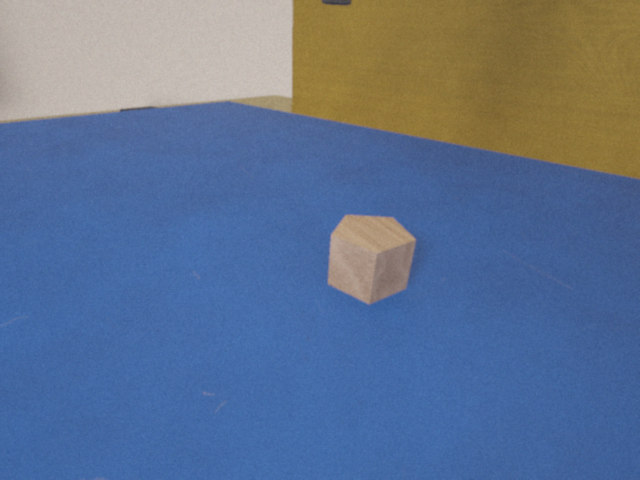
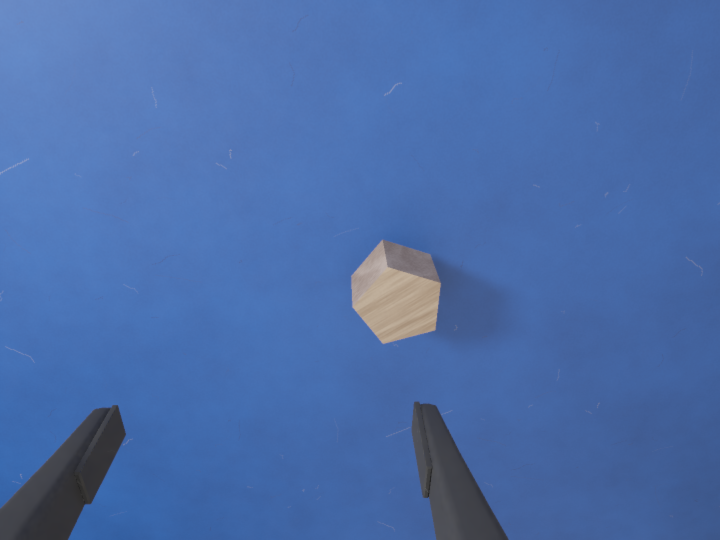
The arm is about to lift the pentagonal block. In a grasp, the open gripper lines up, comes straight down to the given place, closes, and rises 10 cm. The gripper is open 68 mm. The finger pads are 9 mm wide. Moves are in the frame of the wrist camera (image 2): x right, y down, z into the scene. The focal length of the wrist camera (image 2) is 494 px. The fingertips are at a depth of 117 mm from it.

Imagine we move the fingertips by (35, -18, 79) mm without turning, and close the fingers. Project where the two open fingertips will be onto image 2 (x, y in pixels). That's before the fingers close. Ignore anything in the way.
(306, 312) and (478, 311)

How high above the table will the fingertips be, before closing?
33 mm

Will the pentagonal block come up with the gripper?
No.
